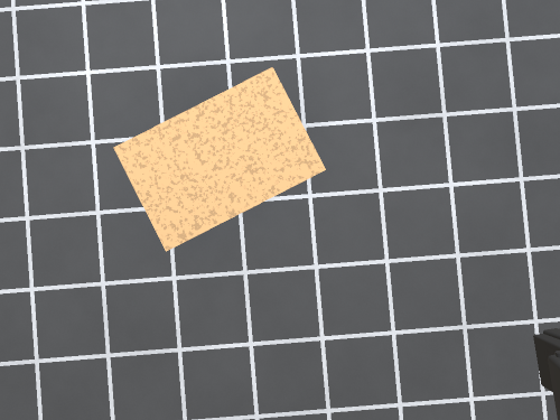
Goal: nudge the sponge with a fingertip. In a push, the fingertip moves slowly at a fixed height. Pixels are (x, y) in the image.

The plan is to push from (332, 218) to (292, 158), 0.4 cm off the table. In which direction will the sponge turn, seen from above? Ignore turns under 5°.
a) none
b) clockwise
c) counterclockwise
c
